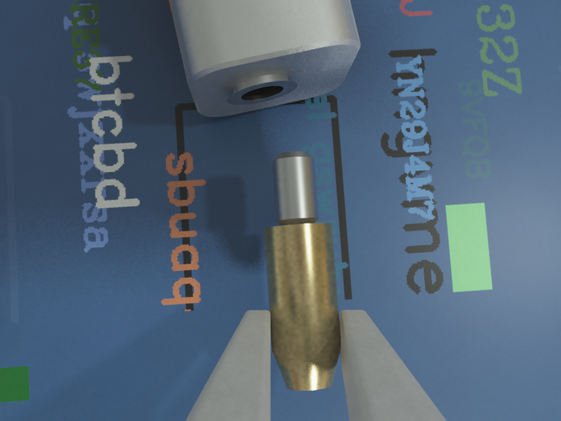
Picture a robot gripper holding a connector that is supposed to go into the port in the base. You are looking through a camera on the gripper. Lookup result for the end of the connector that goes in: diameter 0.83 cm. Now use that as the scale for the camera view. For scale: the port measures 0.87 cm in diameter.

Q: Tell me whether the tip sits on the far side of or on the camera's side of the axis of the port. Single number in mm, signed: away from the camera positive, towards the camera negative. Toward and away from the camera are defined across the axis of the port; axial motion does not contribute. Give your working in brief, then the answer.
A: Tip at [292, 154], port at [262, 93]
Gap along the axis ≈ 13.9 mm
Pushed straight in, it lands at [276, 84]
Its miss has a component of 4.6 px towards the camera
Scale that way ≈ 1.3 px/mm
Offset = 4.6 / 1.3 = 3.5 mm
Answer: -3.5
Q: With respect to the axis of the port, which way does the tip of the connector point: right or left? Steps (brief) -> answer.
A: Tip at [292, 154]
30 mm back along its center line: [303, 310]
If it were straight, that would be at [328, 306]
The difference has a component of 24.8 px left
At about 5.26 px/mm, that's 24.8 / 5.26 = 4.7 mm
Its back end leans asin(4.7 / 30) = 9° that way, so its tip points right
Answer: right
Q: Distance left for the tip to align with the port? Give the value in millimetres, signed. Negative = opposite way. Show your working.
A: Tip at [292, 154], port at [262, 93]
Gap along the axis ≈ 13.9 mm
Pushed straight in, it lands at [276, 84]
Its miss has a component of 15.8 px right
Scale that way ≈ 5.05 px/mm
Offset = 15.8 / 5.05 = 3.1 mm
Answer: 3.1
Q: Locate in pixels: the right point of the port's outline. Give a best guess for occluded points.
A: [283, 88]
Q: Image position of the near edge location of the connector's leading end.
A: [292, 151]
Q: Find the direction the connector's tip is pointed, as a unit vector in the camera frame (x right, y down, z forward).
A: [-0.07, -0.99, 0.08]
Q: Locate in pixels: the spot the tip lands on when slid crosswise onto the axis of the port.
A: [277, 160]
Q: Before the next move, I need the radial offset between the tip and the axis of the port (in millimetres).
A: 4.7
